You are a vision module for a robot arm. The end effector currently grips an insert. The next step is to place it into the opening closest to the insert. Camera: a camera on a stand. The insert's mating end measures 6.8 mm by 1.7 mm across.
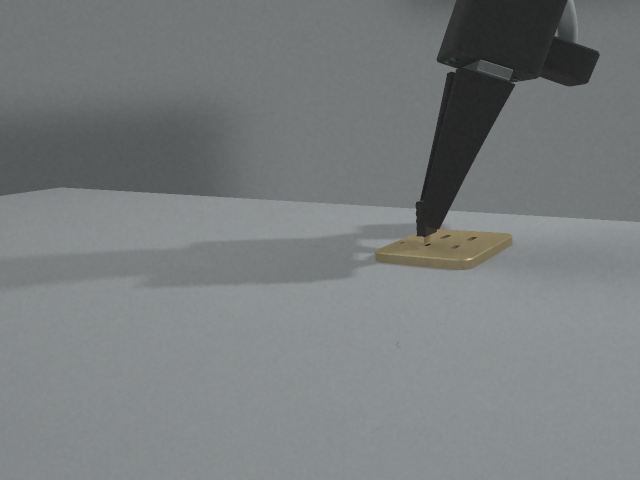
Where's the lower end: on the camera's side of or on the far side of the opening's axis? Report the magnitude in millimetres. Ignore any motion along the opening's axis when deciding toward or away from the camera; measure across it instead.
Unclear from this view: somewhere between 5.0 mm to the camera's side and 9.0 mm to the far side. A closer look or another angle would help.
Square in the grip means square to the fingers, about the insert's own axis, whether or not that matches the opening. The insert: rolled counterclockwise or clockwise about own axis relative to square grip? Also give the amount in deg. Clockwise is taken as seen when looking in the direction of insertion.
Can't tell exactly from this view: probably between 42° clockwise and 5° counterclockwise. A closer look or another angle would help.
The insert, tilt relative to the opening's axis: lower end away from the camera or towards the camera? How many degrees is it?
0°
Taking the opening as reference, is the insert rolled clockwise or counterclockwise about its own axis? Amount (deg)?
Can't tell exactly from this view: probably between 23° clockwise and 23° counterclockwise. A closer look or another angle would help.
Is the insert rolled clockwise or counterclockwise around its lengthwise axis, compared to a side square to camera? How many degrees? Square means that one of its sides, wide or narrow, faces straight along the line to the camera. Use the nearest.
Can't tell exactly from this view: somewhere between 51° clockwise and 5° clockwise. A closer look or another angle would help.
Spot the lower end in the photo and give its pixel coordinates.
(427, 242)
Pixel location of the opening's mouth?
(427, 244)
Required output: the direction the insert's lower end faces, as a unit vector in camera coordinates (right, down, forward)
[0.06, 0.98, 0.20]
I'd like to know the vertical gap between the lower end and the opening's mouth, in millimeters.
2.0 mm
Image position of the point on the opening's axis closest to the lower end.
(427, 241)
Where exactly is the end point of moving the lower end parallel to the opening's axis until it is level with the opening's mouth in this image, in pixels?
(427, 244)
